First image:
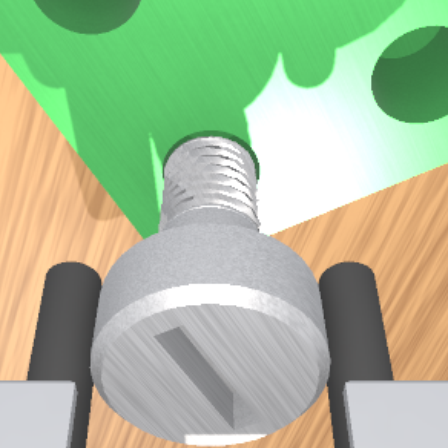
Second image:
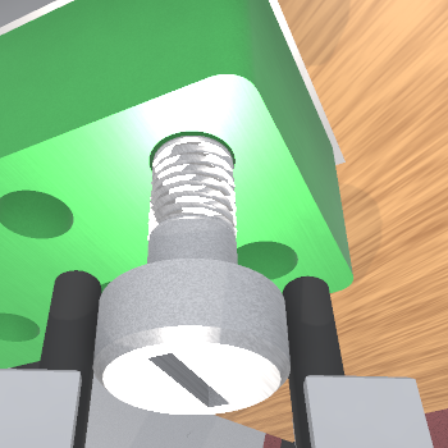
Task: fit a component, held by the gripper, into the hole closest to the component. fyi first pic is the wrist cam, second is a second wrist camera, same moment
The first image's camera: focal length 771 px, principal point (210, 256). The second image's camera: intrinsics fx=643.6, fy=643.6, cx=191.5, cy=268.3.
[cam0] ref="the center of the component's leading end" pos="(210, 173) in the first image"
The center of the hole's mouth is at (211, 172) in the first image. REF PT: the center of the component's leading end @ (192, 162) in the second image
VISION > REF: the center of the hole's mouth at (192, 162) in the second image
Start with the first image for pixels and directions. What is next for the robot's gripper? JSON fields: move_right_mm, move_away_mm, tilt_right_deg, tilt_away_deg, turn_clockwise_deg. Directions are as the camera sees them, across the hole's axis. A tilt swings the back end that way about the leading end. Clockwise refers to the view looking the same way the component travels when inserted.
{"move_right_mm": 0.2, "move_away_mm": -0.1, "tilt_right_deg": 0, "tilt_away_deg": 0, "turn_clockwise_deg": 0}
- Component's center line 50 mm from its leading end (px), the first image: (210, 348)
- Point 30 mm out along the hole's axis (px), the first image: (211, 266)
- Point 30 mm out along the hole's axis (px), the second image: (191, 265)
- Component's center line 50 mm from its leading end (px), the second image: (191, 350)
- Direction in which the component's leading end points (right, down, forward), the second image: [0.01, -0.83, 0.56]
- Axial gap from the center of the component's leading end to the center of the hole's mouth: 0.01 cm
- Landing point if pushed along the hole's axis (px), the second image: (192, 162)
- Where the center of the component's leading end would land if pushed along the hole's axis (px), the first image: (210, 173)
